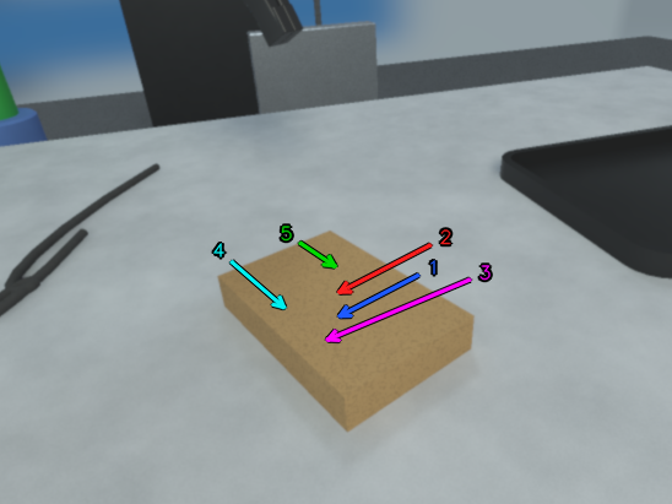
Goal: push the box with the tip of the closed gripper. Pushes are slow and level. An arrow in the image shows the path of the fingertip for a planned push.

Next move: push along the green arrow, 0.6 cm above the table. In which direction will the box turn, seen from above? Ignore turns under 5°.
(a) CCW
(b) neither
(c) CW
c
